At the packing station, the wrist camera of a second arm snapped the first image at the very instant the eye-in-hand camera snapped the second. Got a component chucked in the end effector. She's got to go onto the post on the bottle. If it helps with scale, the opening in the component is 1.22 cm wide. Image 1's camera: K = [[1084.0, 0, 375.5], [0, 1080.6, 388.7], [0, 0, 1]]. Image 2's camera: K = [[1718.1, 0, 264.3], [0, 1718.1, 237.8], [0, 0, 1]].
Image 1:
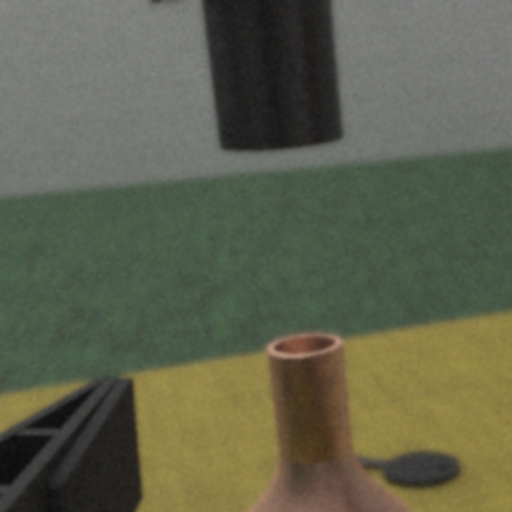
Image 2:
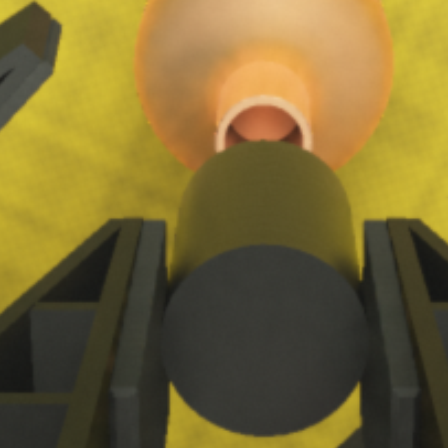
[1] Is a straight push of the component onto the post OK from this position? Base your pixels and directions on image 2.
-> Yes. It's lined up and straight, so push it straight on.

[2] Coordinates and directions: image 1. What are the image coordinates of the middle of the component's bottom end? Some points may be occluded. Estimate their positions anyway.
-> (282, 143)

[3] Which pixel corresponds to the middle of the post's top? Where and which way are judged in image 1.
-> (304, 344)

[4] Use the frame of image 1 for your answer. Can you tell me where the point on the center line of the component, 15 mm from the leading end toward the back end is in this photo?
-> (269, 21)

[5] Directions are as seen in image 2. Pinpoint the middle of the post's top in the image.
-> (263, 143)

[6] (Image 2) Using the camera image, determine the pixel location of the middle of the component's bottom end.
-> (264, 222)

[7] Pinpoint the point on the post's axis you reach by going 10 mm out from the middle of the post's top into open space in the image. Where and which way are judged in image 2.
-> (263, 170)

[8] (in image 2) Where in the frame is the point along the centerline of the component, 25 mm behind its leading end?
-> (264, 325)

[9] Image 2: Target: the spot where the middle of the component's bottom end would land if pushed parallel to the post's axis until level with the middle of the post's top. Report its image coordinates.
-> (264, 139)

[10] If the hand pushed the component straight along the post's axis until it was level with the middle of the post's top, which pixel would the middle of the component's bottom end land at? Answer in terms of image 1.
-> (303, 344)

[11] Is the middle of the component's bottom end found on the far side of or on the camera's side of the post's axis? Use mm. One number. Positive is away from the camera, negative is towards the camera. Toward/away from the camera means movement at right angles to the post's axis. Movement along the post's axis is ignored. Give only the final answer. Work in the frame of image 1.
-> 0.3
